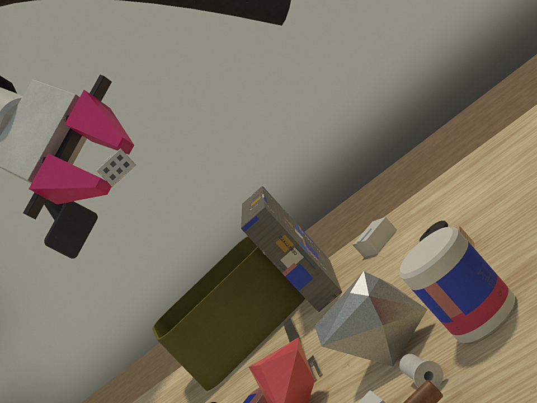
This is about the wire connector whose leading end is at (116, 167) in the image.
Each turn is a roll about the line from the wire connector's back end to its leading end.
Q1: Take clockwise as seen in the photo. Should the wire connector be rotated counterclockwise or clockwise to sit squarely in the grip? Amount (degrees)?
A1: 19° counterclockwise
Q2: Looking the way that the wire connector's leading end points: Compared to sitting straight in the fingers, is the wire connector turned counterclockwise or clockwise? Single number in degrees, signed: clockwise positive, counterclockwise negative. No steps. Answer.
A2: -19
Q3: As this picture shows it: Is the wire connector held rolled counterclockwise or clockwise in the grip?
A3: clockwise
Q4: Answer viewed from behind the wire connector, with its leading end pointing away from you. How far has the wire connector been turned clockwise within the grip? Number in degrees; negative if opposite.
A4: -19
